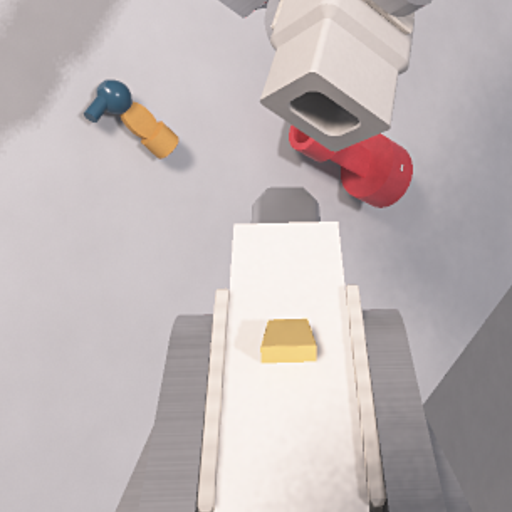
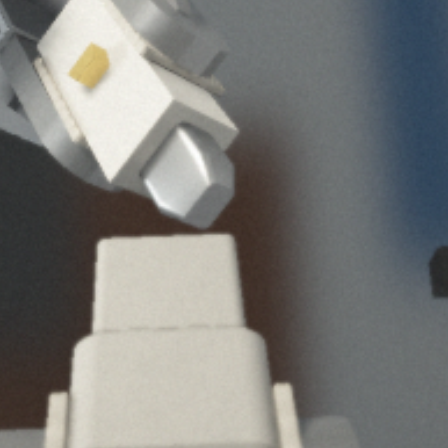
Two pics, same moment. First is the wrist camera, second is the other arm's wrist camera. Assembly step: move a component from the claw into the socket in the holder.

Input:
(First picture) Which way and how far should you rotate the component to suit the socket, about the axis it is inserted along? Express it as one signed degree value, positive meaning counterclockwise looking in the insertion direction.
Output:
-42°
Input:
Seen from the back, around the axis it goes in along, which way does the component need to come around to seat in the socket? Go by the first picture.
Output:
Clockwise
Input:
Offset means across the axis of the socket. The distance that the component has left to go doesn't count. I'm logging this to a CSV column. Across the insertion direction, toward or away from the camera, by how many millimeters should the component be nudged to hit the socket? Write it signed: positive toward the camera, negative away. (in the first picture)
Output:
4
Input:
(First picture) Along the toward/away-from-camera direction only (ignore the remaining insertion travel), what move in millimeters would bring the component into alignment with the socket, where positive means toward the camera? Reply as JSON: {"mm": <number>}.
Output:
{"mm": 4}
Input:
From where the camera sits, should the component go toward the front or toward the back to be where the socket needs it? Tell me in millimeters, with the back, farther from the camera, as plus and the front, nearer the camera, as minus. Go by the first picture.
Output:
-4 mm
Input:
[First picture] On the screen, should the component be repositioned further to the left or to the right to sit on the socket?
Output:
It should be repositioned further to the right.
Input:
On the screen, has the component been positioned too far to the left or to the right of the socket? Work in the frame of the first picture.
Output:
It has been positioned too far to the left.
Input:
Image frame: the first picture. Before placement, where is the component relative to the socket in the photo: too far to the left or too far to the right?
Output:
It's too far to the left.
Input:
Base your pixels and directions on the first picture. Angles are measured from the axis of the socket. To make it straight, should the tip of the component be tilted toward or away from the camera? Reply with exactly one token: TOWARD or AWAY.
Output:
TOWARD
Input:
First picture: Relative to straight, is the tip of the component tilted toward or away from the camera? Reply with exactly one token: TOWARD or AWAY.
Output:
AWAY
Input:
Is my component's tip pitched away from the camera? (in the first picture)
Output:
Yes.
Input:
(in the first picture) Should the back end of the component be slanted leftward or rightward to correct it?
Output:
It should be slanted leftward.
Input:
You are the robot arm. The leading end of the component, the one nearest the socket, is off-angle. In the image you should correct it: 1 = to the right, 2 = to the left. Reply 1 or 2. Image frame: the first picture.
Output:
1
